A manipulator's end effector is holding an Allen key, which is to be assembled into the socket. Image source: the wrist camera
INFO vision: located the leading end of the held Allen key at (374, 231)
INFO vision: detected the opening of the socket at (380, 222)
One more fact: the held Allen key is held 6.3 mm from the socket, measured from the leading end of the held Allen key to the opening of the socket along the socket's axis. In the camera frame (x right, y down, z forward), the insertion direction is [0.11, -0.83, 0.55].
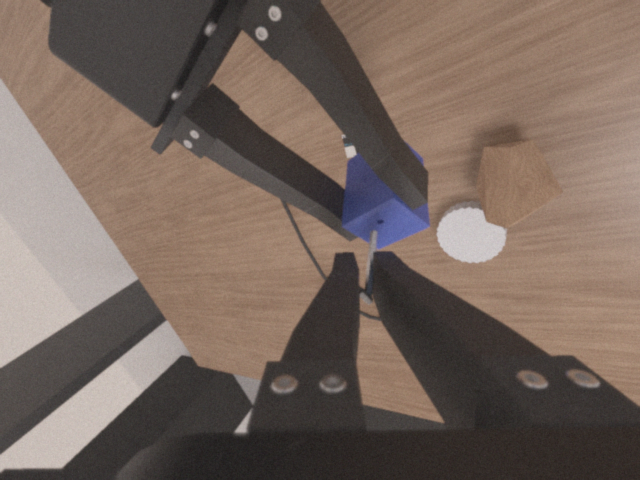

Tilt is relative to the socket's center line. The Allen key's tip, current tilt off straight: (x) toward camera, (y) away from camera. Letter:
x
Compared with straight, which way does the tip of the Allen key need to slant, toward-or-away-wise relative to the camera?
Away from the camera
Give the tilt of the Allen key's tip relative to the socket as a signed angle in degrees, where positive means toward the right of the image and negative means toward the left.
+3.9°
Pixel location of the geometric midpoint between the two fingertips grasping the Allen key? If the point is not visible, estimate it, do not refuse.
(363, 275)
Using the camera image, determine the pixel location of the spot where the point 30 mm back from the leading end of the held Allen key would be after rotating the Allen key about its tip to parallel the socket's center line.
(373, 285)
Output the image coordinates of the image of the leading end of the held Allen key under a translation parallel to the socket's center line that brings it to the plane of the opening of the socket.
(374, 221)
